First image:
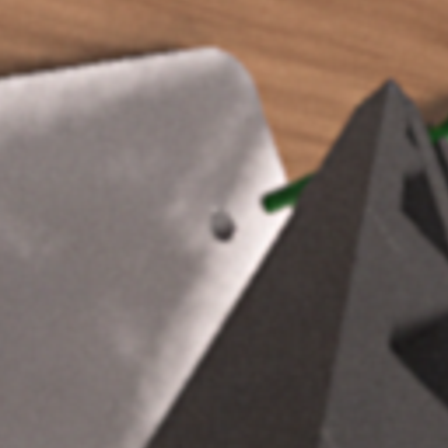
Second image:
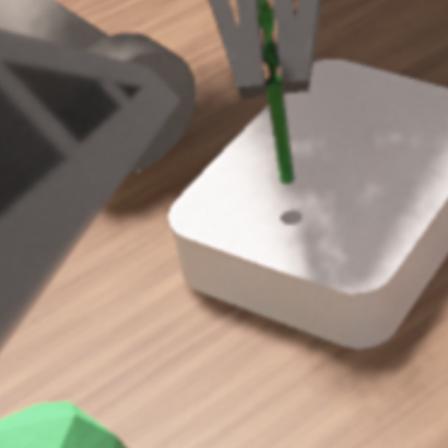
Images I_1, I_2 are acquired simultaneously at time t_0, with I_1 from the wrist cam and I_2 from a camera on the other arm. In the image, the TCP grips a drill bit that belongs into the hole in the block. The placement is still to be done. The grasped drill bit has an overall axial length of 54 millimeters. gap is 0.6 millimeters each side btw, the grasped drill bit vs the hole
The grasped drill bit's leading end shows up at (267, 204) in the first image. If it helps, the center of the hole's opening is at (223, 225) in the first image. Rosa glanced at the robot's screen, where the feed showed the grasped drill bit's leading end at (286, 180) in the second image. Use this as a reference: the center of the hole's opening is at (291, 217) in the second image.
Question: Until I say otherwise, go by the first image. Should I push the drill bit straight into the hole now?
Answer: Yes. It's lined up and straight, so slide it straight in.
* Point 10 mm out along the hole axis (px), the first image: (267, 206)
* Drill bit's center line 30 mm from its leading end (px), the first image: (426, 135)
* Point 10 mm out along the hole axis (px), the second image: (286, 178)
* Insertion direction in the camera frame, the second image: [0.05, 0.78, 0.62]
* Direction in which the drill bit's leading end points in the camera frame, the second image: [0.05, 0.78, 0.62]
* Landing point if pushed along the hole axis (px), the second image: (291, 218)
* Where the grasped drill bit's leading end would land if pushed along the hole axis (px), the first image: (223, 223)
